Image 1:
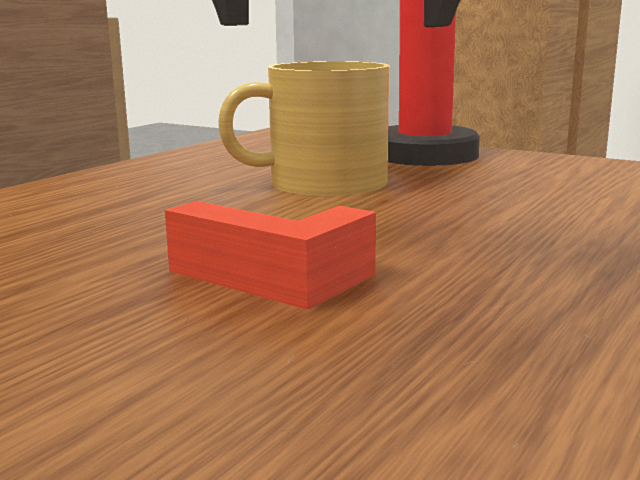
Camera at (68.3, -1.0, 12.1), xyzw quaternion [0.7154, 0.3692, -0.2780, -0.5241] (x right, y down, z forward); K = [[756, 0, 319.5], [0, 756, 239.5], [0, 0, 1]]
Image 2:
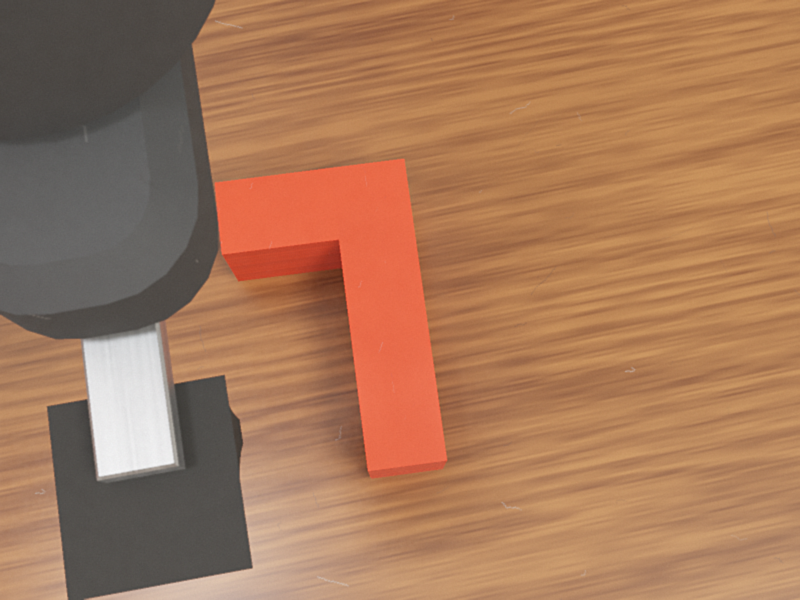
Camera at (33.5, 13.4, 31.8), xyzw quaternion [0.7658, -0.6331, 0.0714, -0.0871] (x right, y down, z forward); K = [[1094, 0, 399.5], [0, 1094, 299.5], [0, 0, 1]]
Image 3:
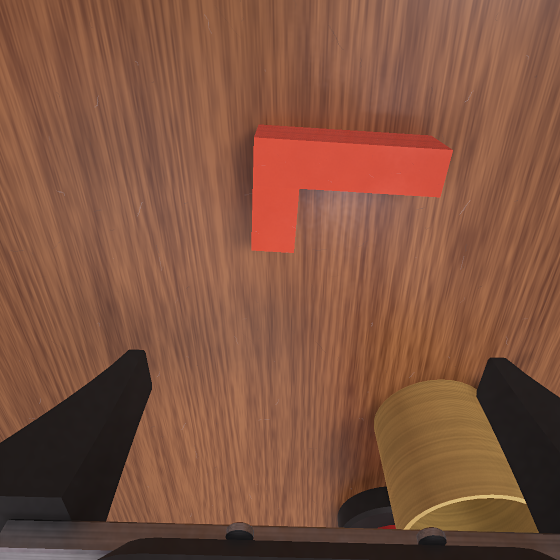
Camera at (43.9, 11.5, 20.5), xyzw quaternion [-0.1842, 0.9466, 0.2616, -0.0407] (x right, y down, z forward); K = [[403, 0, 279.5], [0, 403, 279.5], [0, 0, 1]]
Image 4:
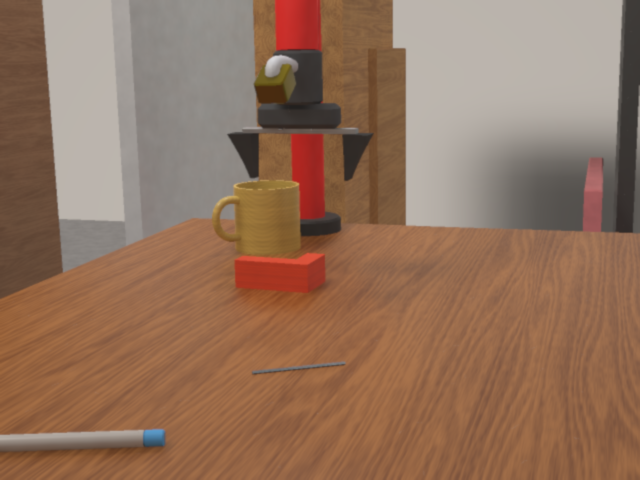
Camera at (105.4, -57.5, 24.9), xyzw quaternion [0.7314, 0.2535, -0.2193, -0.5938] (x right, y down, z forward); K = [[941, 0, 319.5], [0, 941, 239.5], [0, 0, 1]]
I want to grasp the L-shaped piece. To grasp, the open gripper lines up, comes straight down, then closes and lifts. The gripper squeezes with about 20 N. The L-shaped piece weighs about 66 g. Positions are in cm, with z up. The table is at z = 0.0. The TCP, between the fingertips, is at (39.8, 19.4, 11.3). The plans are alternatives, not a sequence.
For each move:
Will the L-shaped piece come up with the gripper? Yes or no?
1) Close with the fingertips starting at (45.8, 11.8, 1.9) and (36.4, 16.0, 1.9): Yes
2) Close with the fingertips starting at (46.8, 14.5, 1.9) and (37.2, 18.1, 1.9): Yes
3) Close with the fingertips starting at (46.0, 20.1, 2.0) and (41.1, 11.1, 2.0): No
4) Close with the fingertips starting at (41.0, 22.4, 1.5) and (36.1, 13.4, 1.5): No
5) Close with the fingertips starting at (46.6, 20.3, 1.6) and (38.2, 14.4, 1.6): No
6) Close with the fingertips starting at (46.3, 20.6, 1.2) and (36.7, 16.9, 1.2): Yes
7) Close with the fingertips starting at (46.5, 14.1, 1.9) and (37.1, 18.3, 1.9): Yes
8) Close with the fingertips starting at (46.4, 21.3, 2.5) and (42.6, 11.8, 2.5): No
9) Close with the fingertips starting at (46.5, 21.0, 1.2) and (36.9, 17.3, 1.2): Yes
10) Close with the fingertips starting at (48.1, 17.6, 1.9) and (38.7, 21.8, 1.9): No
